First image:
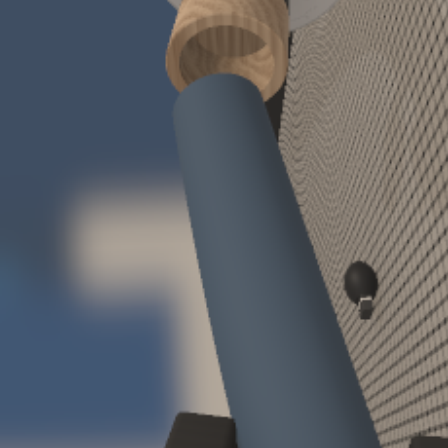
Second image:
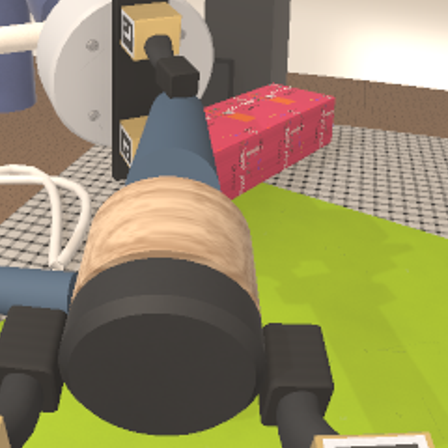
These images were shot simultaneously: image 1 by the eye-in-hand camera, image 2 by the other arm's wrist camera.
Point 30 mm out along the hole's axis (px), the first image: (216, 139)
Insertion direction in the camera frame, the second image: [-0.01, 0.50, -0.86]
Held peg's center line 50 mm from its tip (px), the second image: (175, 147)
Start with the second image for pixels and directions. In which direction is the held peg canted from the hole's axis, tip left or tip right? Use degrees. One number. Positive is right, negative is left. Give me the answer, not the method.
0
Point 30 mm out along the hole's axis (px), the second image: (174, 175)
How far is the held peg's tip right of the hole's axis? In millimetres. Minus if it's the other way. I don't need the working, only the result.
-0.2
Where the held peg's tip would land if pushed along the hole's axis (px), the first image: (225, 64)
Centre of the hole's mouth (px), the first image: (226, 65)
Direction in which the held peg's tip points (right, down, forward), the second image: [0.00, 0.29, -0.96]
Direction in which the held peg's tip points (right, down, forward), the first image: [-0.29, -0.80, 0.52]
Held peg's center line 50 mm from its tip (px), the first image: (259, 270)
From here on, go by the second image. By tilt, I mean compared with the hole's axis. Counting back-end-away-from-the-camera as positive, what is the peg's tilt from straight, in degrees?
13 degrees
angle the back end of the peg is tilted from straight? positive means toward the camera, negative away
-13°
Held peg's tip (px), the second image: (172, 195)
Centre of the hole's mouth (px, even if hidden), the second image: (169, 246)
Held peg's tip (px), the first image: (218, 110)
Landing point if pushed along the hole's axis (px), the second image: (168, 245)
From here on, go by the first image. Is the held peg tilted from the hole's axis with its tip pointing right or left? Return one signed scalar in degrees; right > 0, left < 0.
-13
